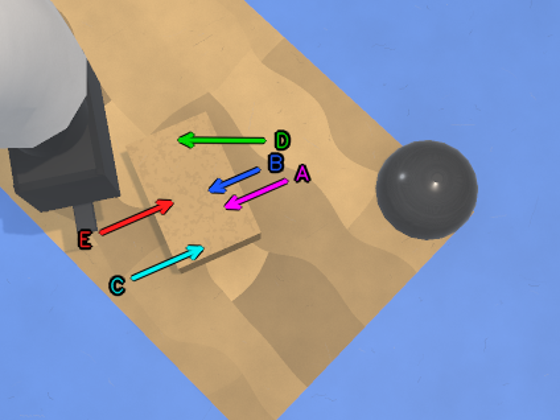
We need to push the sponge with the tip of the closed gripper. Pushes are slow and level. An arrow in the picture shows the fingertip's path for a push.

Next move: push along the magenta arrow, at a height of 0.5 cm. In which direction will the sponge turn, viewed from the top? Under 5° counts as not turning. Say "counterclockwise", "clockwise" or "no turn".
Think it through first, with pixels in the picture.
The push goes from (285, 181) to (227, 206).
In the picture, it goes mostly left.
The center of mass is at (193, 193).
The push's line passes below the center of mass.
Pushing left, below the center of mass, turns it clockwise.
Answer: clockwise
